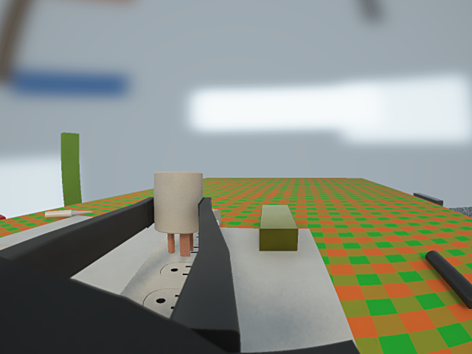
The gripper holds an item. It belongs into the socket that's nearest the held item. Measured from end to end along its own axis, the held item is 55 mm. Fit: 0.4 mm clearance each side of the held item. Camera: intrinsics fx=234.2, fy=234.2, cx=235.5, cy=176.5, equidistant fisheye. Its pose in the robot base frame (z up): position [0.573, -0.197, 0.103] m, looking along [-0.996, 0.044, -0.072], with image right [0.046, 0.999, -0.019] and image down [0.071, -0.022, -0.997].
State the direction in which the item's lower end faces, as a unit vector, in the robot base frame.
[0.09, -0.03, -1.00]

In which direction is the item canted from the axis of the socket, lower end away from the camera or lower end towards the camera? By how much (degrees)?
Towards, 5°

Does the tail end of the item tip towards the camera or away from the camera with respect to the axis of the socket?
Away

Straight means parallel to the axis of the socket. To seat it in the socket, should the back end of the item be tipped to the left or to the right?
left

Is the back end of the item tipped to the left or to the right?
right

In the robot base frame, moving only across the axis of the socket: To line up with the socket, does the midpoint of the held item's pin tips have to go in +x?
No

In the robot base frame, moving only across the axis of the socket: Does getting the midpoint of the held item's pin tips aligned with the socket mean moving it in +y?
No

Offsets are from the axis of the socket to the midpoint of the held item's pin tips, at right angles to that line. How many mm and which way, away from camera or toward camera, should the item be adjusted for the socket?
8.7 mm away from the camera.

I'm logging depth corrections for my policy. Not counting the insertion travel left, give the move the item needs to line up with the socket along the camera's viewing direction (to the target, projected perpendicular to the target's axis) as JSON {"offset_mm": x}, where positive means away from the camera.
{"offset_mm": 8.7}

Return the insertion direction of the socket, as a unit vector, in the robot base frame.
[0.00, 0.00, -1.00]
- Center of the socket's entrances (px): [182, 270]
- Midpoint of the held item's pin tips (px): [179, 253]
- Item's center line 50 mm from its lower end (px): [178, 179]
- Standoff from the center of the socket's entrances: 17.4 mm
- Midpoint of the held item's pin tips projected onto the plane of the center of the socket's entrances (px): [182, 275]
